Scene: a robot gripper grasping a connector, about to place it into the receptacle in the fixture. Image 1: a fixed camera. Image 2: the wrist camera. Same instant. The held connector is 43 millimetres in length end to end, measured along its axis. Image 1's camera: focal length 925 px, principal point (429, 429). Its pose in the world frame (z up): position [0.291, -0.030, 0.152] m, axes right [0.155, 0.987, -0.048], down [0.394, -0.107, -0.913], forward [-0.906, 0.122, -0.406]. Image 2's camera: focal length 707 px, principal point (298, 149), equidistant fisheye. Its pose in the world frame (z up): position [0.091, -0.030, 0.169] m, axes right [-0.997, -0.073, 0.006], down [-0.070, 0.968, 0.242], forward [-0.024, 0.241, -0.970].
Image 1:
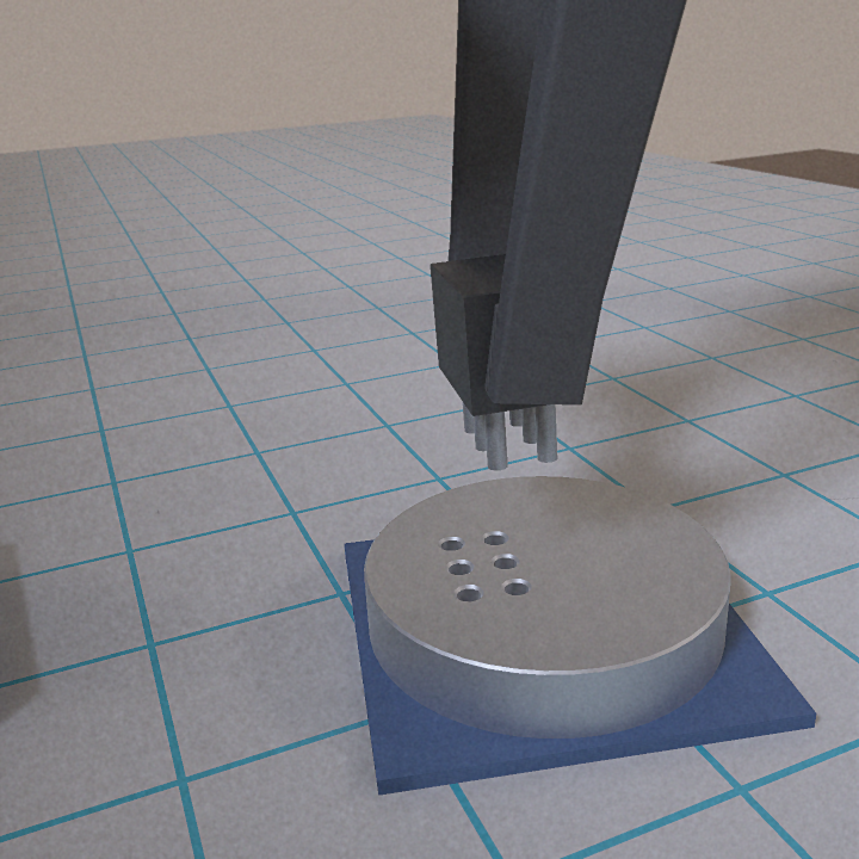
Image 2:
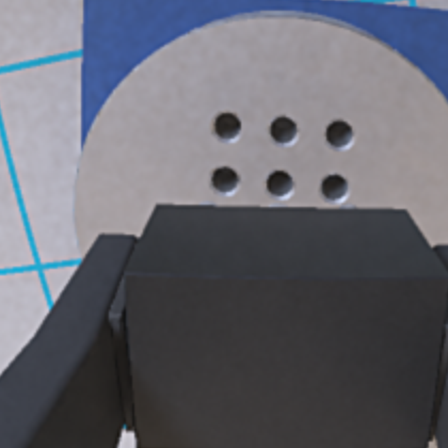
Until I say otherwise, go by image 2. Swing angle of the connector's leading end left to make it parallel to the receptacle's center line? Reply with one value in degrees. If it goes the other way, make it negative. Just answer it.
-2
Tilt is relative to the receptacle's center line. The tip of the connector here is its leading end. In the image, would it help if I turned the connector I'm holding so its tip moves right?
Yes
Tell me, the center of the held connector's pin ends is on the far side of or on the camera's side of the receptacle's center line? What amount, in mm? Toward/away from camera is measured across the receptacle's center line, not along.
7.5 mm to the far side
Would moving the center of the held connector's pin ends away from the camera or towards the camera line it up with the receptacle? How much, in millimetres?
7.5 mm towards
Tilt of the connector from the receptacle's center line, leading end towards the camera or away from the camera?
away
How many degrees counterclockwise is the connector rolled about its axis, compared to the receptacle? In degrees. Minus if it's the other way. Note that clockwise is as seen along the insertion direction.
2
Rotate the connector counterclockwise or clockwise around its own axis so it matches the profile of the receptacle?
clockwise
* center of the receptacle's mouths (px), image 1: (482, 564)
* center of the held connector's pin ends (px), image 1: (508, 443)
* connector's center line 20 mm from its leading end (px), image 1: (504, 366)
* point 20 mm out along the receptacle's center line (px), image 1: (480, 495)
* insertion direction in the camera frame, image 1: [0.05, 0.91, 0.41]
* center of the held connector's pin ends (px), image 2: (277, 248)
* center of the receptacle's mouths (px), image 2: (281, 157)
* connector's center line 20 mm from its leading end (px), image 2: (280, 296)
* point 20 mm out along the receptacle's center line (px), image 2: (279, 184)
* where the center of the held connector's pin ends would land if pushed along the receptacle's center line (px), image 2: (280, 191)
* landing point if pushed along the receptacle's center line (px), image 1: (510, 560)
